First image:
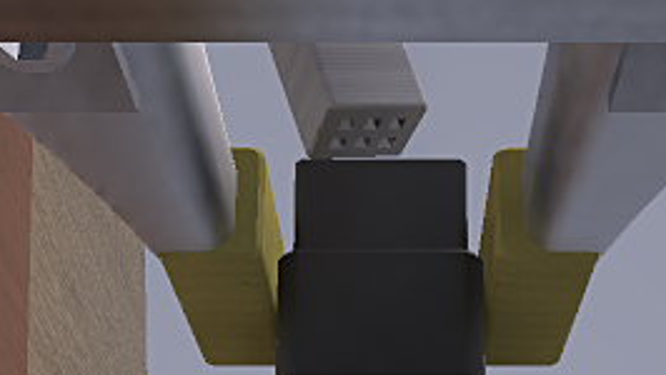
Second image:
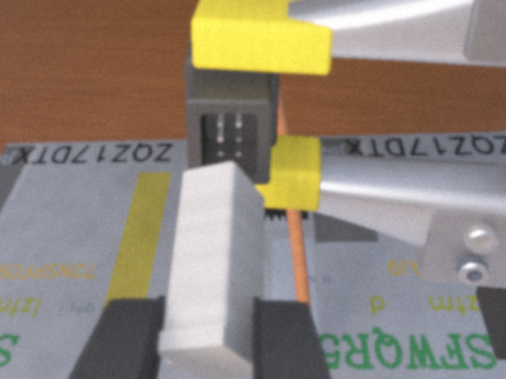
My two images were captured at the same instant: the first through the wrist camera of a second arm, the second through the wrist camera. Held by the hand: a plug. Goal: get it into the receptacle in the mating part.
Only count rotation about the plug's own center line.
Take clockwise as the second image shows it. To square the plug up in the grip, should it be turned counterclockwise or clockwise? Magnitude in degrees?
clockwise, 24.2 degrees

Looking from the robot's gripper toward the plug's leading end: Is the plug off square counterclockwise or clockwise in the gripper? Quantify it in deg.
counterclockwise, 24.2 degrees

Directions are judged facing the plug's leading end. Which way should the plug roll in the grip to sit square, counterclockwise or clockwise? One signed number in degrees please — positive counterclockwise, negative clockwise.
24.2
